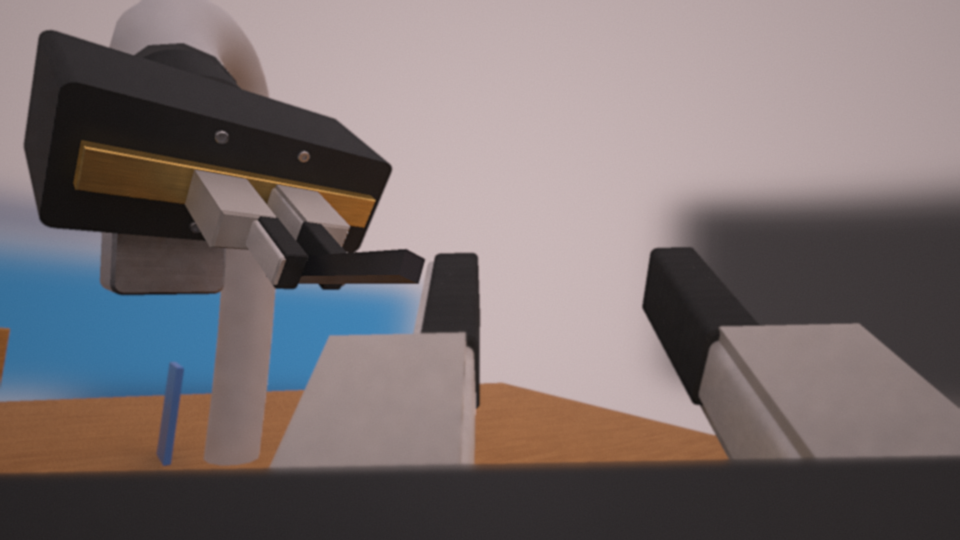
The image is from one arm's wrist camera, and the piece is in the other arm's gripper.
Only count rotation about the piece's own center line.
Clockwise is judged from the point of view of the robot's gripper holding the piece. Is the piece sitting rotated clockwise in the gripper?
No
